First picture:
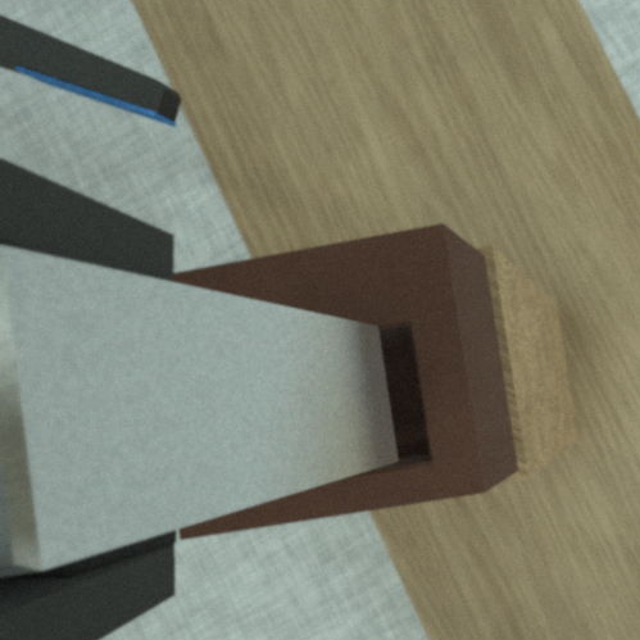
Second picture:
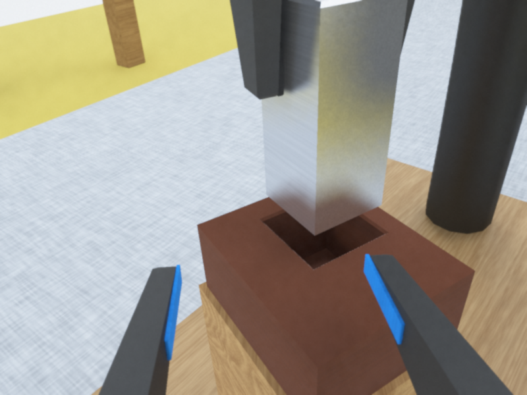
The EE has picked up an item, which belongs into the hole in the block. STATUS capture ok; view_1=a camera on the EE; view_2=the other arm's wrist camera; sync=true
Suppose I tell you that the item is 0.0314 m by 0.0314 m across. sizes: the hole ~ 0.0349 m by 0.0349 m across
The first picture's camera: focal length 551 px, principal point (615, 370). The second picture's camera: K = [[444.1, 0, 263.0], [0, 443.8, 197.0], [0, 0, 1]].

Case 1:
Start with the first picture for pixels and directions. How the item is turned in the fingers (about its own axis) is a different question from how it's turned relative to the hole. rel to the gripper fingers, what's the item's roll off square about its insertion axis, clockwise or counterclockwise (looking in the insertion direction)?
counterclockwise

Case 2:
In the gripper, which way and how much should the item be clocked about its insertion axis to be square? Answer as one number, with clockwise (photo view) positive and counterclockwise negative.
8°

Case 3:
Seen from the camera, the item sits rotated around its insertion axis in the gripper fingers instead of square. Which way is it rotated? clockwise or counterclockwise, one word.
counterclockwise
